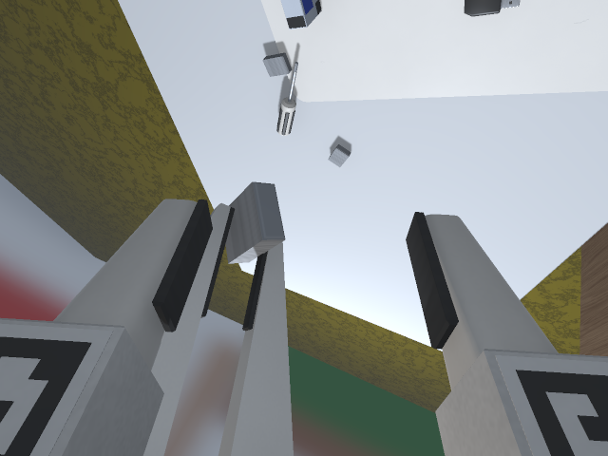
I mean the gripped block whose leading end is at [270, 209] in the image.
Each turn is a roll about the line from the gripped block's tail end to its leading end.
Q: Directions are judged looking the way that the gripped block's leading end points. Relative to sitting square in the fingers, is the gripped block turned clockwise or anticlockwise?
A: Clockwise
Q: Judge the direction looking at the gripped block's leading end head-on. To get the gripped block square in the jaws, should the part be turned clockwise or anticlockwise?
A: Clockwise
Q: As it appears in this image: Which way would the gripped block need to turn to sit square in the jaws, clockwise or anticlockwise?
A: Clockwise
